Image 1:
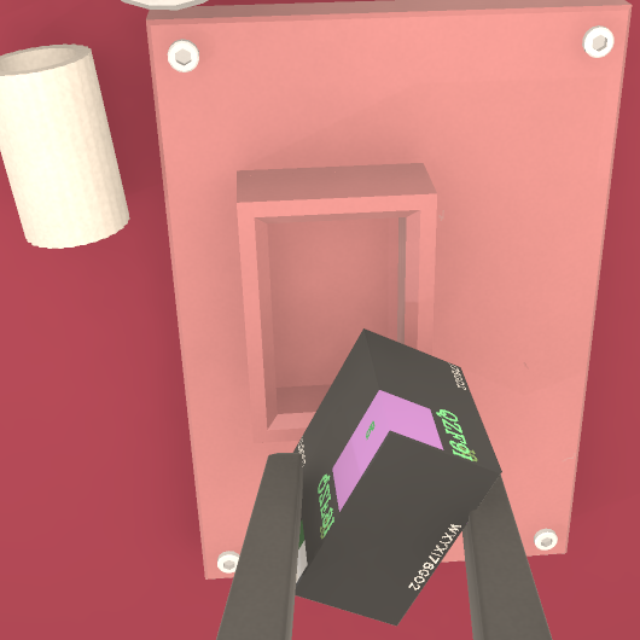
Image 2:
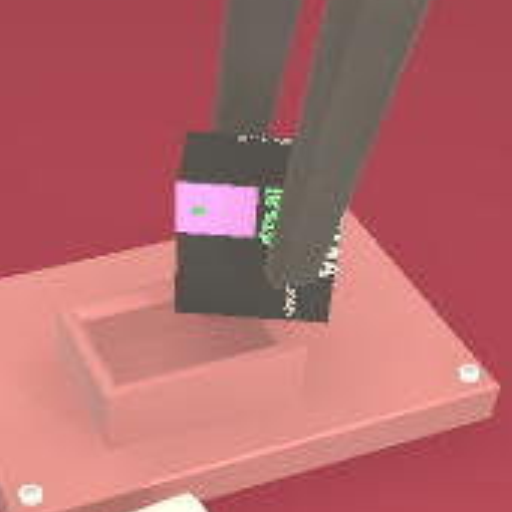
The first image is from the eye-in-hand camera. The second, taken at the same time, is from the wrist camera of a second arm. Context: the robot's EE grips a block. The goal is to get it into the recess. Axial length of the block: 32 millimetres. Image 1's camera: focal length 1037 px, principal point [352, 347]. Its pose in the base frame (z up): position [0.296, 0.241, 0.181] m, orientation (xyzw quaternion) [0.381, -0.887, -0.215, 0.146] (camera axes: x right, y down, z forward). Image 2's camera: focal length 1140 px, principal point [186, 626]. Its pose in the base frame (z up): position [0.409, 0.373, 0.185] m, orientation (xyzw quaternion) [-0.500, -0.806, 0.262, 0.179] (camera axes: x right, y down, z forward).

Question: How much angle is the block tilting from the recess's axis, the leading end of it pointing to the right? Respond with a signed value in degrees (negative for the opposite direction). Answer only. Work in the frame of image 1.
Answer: -1
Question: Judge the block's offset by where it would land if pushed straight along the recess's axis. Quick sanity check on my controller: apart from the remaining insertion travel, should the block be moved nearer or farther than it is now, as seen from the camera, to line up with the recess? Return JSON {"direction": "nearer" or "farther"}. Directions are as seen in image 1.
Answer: {"direction": "nearer"}
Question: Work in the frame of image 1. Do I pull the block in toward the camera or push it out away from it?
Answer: Pull it in toward the camera, 20.2 mm.
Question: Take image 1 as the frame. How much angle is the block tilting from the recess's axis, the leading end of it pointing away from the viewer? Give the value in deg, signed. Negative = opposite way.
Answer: 0
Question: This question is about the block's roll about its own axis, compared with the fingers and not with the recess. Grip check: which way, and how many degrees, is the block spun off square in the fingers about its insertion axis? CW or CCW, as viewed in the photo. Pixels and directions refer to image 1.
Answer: CW 27°
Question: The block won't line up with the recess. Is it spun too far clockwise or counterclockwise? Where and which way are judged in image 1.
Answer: It's spun 28° too far clockwise.
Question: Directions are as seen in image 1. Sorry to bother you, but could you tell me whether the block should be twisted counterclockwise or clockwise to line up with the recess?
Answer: Counterclockwise
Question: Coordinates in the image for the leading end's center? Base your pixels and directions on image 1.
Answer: [368, 421]
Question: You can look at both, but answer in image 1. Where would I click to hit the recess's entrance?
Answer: [340, 325]
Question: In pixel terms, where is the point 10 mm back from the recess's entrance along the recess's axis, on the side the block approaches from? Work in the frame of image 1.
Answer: [345, 355]
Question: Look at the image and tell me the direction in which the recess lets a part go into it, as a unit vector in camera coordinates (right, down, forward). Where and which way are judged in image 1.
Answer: [-0.09, -0.49, 0.87]
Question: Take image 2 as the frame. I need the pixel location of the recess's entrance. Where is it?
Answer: [180, 325]
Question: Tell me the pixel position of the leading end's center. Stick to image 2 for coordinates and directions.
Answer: [253, 291]
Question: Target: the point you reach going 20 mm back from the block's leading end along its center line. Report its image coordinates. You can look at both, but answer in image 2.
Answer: [259, 211]
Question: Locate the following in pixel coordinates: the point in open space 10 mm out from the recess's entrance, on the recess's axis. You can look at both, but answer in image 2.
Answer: [181, 287]
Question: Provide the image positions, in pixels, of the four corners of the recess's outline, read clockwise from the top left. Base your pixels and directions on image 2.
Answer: [82, 313], [236, 277], [279, 337], [119, 378]
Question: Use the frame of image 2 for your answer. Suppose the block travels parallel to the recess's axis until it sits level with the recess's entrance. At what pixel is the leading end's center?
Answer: [253, 293]
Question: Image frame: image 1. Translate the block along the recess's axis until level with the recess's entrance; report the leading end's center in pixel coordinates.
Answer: [367, 420]
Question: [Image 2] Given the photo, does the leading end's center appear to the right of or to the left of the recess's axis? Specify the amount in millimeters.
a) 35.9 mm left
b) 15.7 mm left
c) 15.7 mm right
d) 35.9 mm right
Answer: c
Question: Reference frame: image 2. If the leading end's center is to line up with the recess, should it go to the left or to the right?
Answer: left
